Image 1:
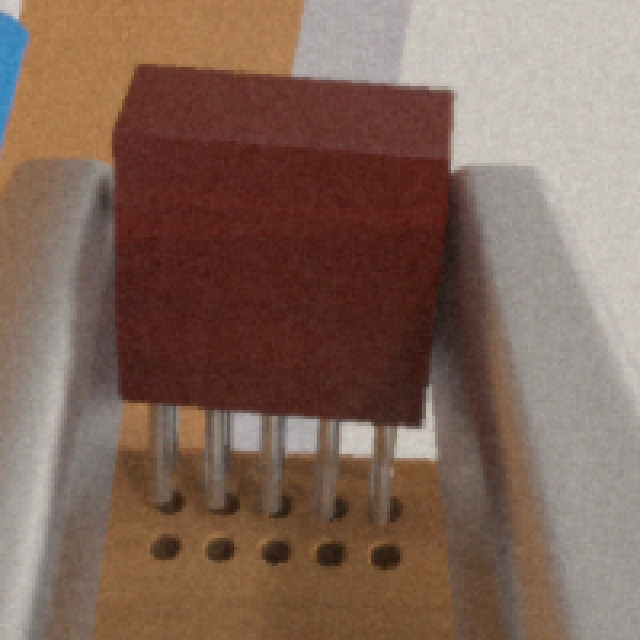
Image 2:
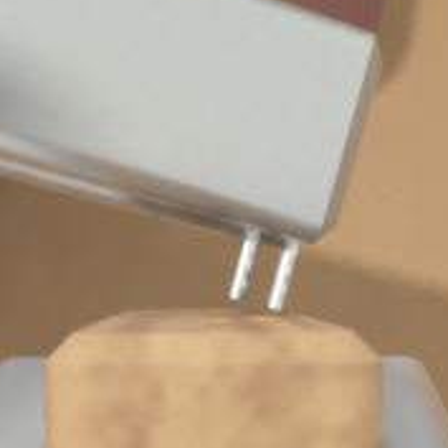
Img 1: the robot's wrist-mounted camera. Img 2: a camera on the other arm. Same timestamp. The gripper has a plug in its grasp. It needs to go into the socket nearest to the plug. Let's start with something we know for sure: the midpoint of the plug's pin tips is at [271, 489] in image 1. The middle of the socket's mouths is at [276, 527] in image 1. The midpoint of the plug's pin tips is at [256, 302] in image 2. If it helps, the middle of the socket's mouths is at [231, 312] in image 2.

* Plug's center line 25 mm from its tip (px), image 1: [286, 150]
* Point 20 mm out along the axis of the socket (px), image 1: [279, 327]
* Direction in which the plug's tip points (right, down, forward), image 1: [-0.04, 0.82, 0.58]
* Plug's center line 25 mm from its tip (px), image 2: [329, 28]
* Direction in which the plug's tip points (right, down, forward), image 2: [-0.26, 0.95, 0.16]
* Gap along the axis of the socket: 0.9 mm
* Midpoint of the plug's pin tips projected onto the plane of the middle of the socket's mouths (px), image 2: [256, 312]
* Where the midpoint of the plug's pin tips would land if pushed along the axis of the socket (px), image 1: [271, 497]

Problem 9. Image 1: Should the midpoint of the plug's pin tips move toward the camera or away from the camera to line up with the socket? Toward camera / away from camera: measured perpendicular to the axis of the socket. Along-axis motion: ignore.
Toward

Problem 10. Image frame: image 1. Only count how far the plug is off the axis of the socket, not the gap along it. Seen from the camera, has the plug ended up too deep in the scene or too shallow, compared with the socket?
Too deep

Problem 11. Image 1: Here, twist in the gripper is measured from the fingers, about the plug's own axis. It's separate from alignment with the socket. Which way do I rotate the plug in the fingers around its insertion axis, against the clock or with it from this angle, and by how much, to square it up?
Against the clock, 5°

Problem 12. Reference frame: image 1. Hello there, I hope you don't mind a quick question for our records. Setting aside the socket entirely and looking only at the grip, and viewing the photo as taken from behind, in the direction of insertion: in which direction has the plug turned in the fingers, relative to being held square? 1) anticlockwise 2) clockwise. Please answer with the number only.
2

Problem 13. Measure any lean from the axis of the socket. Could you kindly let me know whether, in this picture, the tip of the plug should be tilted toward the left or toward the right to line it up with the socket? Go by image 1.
The tip should be tilted toward the right.

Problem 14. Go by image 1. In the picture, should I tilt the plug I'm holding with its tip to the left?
No

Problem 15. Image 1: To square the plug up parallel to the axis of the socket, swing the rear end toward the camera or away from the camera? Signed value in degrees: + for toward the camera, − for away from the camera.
16

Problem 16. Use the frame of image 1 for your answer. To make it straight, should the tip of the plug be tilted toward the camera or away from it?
The tip should be tilted 16° away from the camera.

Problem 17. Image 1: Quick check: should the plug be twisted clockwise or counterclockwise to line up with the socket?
counterclockwise

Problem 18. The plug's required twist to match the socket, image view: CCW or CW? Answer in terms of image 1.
CCW
